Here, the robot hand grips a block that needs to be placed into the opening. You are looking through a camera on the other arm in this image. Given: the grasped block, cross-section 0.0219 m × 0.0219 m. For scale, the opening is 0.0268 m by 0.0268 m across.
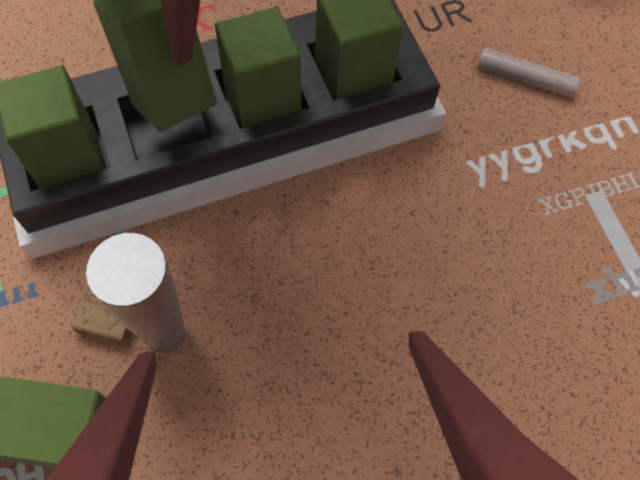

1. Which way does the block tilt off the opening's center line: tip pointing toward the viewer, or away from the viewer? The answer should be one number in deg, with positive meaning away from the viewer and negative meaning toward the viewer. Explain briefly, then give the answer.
Tip at [174, 106]
30 mm back along its center line: [147, 24]
If it were straight, that would be at [158, 46]
The difference has a component of 28.8 px away from the viewer
At about 2.59 px/mm, that's 28.8 / 2.59 = 11.1 mm
Its upper end leans asin(11.1 / 30) = 22° that way, so its tip points toward the viewer
Answer: -22
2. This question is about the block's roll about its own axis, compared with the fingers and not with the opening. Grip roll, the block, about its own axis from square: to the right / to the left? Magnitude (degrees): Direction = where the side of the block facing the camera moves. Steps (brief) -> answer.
Across its tip, its midline runs from [148, 119] to [201, 93]
Square in the fingers, that would run from [151, 121] to [197, 91]
So it's rolled about 13° to the left
Answer: left, 13°
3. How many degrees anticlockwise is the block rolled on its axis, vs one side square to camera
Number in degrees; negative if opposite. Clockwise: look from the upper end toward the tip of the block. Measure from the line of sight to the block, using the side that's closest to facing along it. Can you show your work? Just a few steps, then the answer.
Across its tip, its midline runs from [148, 119] to [201, 93]
Square to the camera, that would run from [145, 114] to [203, 97]
So it's rolled about 17° anticlockwise
Answer: 17
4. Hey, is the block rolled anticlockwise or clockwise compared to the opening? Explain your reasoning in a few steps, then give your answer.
Across its tip, its midline runs from [148, 119] to [201, 93]
Matched to the opening, that would run from [145, 115] to [203, 97]
So it's rolled about 16° anticlockwise
Answer: anticlockwise
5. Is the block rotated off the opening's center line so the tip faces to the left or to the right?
right
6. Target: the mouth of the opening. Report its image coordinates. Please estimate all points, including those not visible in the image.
[164, 117]
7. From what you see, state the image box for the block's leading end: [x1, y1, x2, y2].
[135, 81, 215, 132]
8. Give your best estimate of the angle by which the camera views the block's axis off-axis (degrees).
58°
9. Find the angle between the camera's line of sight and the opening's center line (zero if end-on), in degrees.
36°
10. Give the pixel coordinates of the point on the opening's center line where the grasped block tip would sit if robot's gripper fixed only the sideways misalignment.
[161, 107]
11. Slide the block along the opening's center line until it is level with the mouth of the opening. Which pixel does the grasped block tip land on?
[177, 115]
